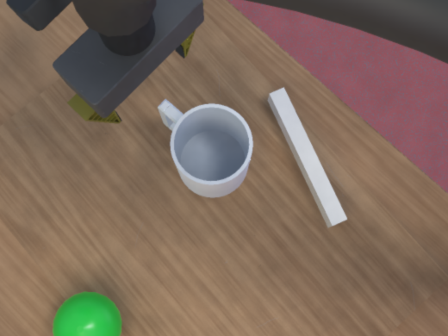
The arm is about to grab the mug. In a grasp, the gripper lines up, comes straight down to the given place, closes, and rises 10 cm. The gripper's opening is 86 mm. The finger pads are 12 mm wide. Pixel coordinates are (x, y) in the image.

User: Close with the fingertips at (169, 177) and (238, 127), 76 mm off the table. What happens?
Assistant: A finger hits the mug on the way in.
